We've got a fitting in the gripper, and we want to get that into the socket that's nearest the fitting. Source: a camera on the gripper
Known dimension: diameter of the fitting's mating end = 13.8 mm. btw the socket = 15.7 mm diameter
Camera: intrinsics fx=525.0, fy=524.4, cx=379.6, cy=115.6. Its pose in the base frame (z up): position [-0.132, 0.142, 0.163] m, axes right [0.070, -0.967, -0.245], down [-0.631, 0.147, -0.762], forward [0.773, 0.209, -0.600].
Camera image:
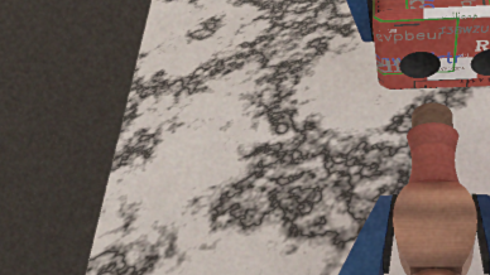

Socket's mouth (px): (420, 65)
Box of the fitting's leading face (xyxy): [413, 102, 451, 124]
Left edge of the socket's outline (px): (399, 66)
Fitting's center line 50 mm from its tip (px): (435, 256)
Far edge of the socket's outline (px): (421, 78)
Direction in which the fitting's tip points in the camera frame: [0.04, -0.82, 0.57]
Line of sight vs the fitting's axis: 55°
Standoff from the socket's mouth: 2.6 cm
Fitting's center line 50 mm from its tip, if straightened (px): (442, 256)
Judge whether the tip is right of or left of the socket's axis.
Right
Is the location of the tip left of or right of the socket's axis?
Right
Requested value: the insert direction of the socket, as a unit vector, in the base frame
[0.96, 0.00, 0.28]
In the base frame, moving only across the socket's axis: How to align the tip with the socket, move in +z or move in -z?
-z
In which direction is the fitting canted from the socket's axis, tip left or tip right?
Right
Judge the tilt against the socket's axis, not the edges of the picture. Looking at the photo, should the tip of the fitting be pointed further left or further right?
It should be pointed further left.
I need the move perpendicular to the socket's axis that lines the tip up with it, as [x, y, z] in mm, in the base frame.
[1.3, 3.9, -4.5]
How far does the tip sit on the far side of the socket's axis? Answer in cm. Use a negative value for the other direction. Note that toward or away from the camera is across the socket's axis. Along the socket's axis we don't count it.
-0.5
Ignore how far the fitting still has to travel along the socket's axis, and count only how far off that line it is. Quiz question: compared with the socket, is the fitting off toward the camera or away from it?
Toward it
